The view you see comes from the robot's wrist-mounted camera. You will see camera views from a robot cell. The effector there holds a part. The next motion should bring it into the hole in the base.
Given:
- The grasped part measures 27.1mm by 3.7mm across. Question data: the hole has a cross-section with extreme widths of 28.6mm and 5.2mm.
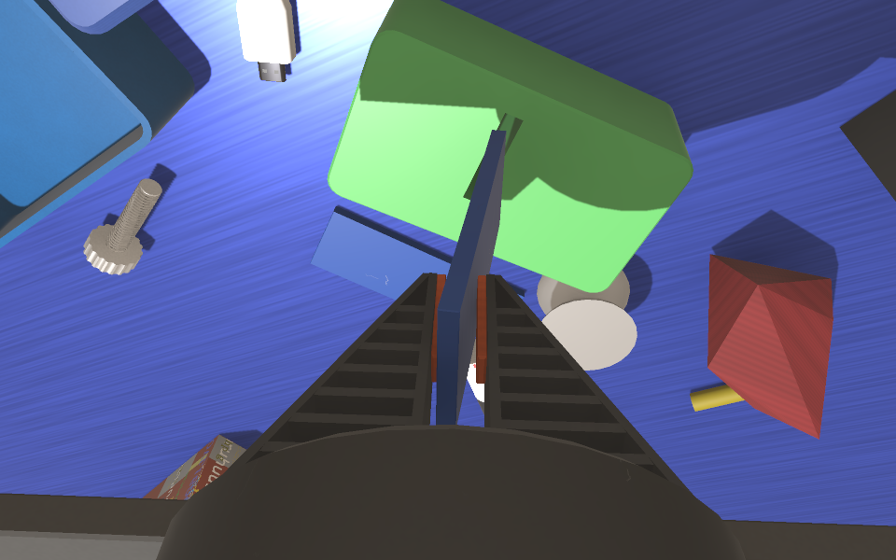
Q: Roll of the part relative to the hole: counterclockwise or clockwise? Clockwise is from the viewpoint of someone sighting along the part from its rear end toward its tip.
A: counterclockwise
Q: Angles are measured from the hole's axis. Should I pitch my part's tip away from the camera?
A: No.
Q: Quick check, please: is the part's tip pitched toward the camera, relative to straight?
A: No
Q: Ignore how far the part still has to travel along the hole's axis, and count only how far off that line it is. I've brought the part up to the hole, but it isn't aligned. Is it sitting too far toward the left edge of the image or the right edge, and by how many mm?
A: The right edge, 2 mm
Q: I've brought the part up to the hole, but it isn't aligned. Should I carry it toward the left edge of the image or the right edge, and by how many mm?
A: The left edge, 2 mm
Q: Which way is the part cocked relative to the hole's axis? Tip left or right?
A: right
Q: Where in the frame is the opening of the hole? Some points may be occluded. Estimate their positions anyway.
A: (491, 160)
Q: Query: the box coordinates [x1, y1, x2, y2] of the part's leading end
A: [486, 129, 506, 223]
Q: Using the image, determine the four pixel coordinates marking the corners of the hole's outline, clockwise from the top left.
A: (505, 112), (523, 120), (479, 203), (462, 197)
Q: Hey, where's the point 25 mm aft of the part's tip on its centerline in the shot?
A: (484, 224)
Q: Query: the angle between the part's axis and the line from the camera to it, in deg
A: 26
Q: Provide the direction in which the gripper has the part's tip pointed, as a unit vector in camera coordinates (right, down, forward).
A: [0.17, -0.55, 0.82]
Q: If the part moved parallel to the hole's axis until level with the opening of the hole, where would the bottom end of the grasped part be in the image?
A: (497, 162)
